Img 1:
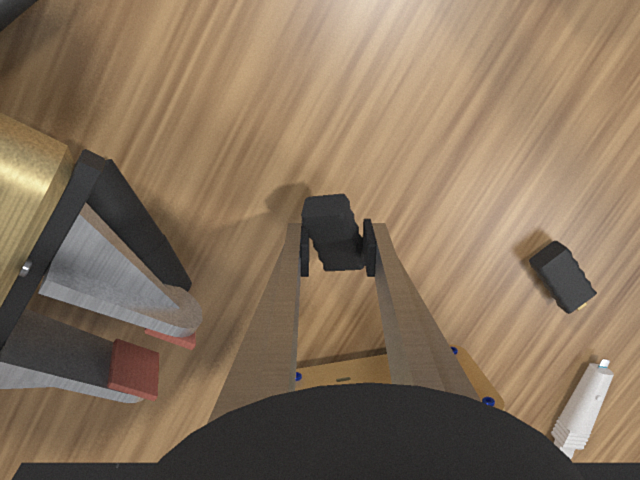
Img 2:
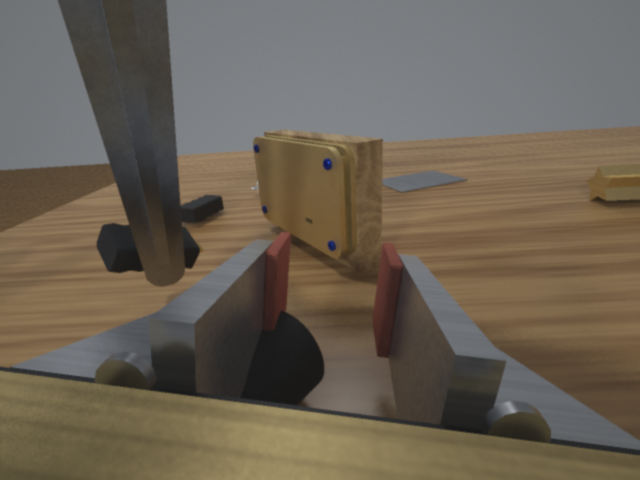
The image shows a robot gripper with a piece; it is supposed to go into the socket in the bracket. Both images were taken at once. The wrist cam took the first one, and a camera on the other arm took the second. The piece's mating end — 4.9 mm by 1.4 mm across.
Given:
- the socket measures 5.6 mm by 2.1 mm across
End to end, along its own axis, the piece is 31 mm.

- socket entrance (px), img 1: (343, 379)
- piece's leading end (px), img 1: (348, 268)
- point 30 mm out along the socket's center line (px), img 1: (338, 307)
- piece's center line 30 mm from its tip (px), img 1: (324, 207)
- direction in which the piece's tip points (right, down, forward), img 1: [0.28, 0.64, 0.71]
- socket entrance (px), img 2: (309, 220)
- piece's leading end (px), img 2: (200, 247)
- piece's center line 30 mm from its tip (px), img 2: (108, 247)
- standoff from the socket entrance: 44 mm
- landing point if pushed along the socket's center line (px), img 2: (303, 218)
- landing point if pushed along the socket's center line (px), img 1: (355, 377)
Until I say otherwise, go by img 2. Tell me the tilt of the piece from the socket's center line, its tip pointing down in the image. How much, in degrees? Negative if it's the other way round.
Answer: 13
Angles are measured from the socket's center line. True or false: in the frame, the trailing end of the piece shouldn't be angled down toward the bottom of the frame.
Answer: False
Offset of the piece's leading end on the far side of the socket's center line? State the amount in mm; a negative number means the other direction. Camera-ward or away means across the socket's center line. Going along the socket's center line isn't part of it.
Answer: 4
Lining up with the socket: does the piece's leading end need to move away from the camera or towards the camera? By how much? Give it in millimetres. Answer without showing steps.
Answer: towards, 4 mm
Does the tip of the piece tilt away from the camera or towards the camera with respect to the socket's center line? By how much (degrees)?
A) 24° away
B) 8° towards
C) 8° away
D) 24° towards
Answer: A
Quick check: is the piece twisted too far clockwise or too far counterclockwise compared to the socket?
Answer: clockwise
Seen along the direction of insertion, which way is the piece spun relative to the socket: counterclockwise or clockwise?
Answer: It's spun clockwise.
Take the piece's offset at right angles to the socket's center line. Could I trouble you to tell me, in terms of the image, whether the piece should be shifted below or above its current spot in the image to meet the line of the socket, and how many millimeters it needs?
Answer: Below, 1 mm
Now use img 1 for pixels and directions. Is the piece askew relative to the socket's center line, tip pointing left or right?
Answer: right
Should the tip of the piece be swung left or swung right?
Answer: It should be swung left.
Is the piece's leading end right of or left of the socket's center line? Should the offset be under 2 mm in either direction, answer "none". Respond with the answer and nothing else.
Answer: right
